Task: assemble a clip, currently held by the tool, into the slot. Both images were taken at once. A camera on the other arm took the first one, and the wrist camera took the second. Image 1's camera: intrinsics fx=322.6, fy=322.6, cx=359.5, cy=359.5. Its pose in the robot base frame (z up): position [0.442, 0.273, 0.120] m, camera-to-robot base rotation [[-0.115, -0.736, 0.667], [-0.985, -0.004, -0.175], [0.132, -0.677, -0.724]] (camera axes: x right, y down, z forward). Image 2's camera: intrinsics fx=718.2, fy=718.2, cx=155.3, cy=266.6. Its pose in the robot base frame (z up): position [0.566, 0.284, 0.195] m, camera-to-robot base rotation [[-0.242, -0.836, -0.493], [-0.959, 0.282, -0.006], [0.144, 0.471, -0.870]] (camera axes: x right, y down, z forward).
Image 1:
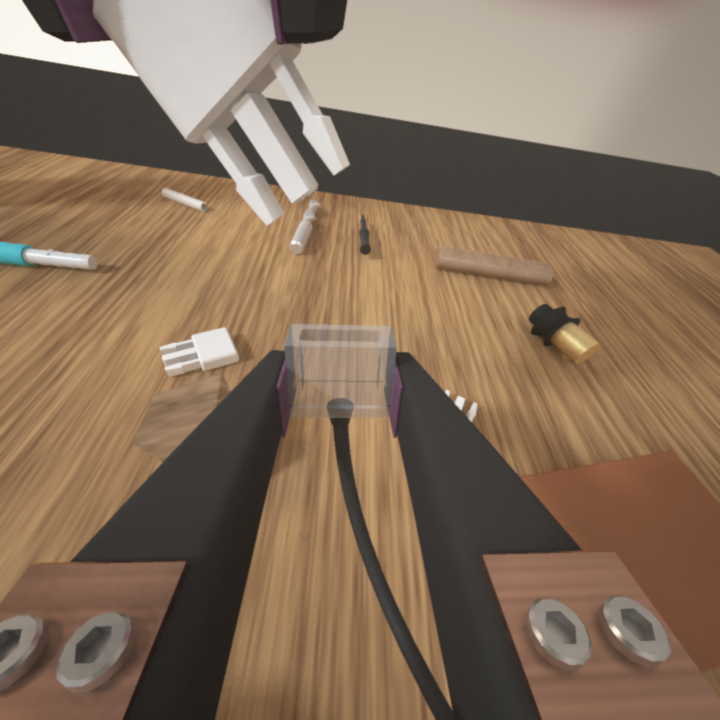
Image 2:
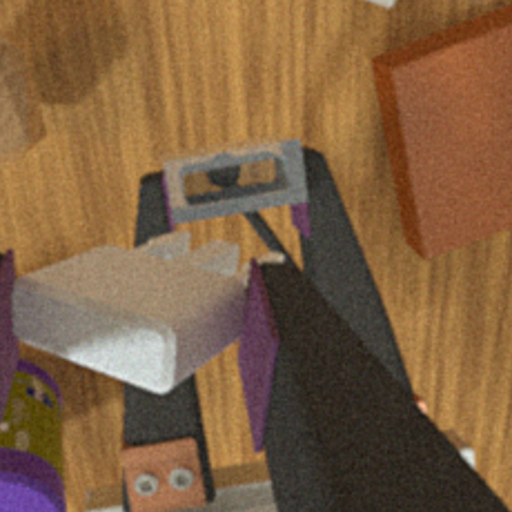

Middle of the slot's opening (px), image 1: (341, 335)
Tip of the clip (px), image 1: (306, 196)
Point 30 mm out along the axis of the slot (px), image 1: (342, 211)
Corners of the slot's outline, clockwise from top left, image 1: (301, 328), (380, 330), (383, 341), (298, 340)
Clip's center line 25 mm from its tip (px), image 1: (211, 45)
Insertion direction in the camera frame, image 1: [-0.04, 0.86, 0.51]
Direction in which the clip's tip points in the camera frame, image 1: [0.53, 0.73, 0.43]
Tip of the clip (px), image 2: (227, 259)
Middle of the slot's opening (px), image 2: (236, 181)
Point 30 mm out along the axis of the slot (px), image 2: (260, 202)
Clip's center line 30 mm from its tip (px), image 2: (118, 316)
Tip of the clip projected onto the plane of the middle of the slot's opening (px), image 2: (209, 224)
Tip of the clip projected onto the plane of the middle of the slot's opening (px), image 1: (312, 348)

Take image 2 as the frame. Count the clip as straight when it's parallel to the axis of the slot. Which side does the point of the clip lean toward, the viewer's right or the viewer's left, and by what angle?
The viewer's right, 34°

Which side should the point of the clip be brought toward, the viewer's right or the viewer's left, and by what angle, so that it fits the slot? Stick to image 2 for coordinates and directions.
The viewer's left, 34°

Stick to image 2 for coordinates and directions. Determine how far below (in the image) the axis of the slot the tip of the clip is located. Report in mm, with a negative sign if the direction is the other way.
8.8

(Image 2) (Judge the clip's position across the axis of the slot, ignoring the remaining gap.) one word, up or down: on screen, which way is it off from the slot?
down

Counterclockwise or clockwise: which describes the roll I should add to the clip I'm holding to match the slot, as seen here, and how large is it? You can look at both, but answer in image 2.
Counterclockwise, 15°.

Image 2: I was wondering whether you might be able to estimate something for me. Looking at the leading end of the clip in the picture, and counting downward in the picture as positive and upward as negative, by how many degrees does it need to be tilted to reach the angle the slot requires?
+4°

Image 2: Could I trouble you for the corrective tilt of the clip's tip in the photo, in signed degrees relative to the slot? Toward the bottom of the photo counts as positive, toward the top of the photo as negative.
+4°

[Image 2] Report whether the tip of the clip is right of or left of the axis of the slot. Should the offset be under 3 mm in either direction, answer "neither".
Left

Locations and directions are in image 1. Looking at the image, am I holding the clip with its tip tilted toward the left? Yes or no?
No

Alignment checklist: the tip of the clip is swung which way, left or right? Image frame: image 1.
right
